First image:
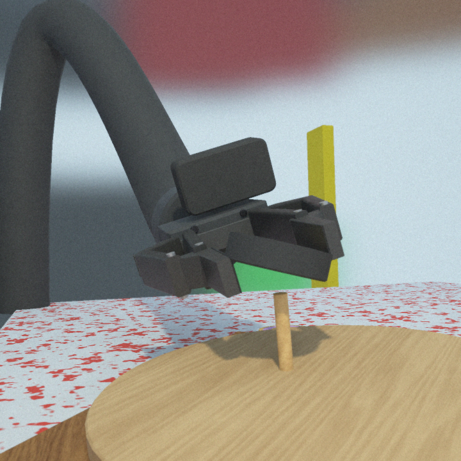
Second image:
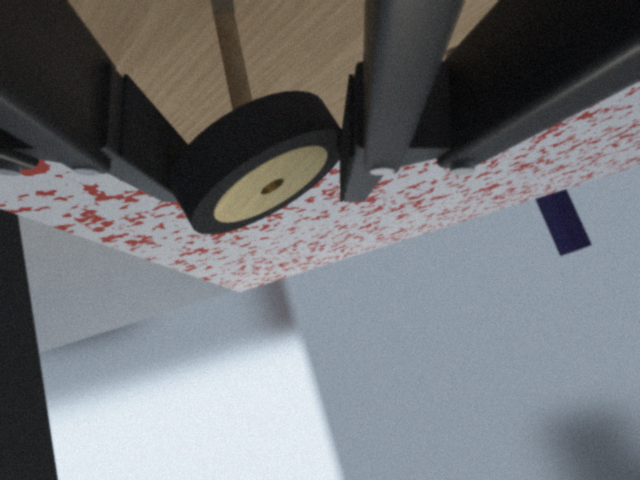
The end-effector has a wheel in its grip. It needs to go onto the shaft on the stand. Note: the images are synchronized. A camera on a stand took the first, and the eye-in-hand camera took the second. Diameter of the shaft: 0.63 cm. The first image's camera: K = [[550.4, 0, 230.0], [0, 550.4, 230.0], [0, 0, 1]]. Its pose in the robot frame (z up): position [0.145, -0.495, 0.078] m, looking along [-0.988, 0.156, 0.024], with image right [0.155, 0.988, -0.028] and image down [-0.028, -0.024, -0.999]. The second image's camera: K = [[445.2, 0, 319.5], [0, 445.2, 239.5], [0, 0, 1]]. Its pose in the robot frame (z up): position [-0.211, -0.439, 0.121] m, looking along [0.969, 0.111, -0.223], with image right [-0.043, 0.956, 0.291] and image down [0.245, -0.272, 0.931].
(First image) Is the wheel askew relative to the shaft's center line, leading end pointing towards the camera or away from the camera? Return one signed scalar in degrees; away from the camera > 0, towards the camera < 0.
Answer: -8
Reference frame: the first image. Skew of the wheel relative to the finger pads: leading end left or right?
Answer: left
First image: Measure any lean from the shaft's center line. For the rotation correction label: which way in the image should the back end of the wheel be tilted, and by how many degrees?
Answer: Left, 17°
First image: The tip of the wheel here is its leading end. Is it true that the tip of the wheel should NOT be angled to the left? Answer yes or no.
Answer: yes
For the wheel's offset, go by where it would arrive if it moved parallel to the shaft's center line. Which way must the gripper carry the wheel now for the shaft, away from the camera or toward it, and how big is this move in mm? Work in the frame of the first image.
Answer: Toward the camera, 5 mm.
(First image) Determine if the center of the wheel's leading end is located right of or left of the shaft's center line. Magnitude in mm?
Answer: left, 2 mm
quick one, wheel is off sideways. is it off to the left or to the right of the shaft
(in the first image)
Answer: to the left
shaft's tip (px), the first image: [280, 293]
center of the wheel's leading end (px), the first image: [274, 270]
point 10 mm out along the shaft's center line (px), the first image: [278, 271]
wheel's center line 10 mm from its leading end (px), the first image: [279, 248]
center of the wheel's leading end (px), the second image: [249, 149]
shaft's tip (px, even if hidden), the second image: [246, 124]
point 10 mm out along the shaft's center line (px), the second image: [253, 156]
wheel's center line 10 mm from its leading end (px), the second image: [268, 179]
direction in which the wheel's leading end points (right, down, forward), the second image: [-0.52, -0.84, 0.17]
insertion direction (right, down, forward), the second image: [-0.21, -0.97, 0.15]
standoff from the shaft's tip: 10 mm
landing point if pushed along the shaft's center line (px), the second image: [243, 116]
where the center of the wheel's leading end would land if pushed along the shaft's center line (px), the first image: [276, 291]
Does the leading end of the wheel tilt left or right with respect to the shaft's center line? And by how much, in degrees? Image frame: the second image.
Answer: left, 19 degrees
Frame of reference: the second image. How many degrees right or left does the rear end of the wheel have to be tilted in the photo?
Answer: 19° left.
